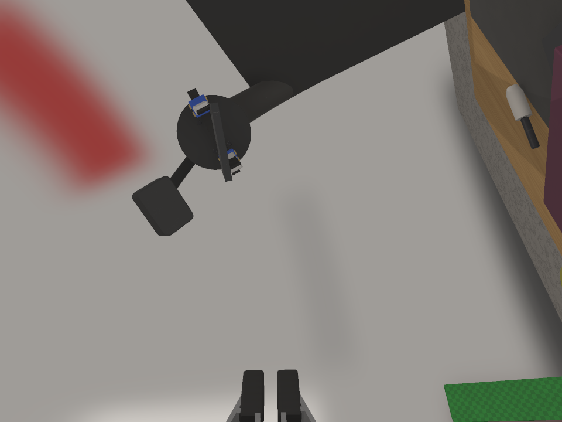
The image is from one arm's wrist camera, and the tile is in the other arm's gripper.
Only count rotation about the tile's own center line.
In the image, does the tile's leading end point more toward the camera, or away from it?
toward

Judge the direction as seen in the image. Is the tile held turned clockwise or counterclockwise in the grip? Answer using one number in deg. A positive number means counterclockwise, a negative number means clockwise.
-18.1
